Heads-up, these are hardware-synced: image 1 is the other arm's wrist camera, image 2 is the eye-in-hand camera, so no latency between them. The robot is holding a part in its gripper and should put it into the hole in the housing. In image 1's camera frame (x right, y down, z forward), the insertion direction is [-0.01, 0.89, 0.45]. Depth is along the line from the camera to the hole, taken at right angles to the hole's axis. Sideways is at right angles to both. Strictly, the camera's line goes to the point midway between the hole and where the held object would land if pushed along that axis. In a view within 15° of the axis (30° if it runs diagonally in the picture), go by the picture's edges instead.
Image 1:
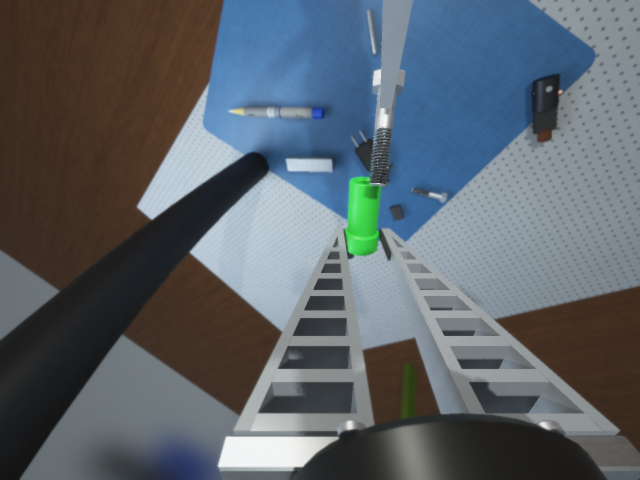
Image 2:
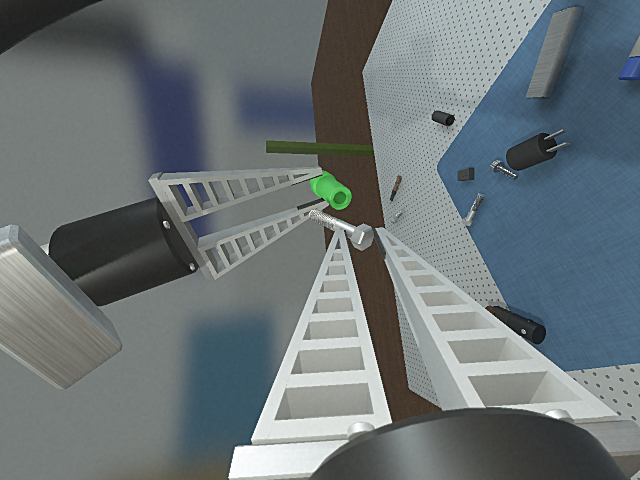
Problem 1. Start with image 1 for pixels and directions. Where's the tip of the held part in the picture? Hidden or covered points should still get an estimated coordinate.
(377, 185)

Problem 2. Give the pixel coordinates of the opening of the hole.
(365, 180)

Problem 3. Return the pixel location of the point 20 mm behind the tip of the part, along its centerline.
(382, 138)

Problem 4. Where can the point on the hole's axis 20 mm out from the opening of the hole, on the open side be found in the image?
(369, 141)

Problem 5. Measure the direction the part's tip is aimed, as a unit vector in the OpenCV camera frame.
[-0.08, 0.99, 0.10]

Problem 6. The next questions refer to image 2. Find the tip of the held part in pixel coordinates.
(313, 214)

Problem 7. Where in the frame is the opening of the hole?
(341, 198)

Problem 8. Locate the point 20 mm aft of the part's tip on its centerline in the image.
(334, 223)

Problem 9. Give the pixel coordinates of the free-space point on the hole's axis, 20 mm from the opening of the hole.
(354, 209)

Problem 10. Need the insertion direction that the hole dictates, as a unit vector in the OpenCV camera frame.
[-0.36, -0.44, 0.82]

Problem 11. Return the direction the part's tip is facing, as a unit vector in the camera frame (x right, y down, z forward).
[-0.68, -0.35, 0.65]

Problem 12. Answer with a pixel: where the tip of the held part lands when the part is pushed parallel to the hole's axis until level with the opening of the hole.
(310, 211)

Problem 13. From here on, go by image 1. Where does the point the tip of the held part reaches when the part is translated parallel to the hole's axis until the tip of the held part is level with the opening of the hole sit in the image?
(376, 195)

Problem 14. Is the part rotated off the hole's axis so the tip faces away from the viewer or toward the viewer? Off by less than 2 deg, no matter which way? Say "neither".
toward

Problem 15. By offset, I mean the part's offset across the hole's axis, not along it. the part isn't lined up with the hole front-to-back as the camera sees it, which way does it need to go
back, away from the camera

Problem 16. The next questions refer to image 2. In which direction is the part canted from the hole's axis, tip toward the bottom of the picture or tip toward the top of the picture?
down

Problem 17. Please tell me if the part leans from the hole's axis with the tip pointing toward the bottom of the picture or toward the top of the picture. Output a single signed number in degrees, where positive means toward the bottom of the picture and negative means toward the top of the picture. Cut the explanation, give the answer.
16
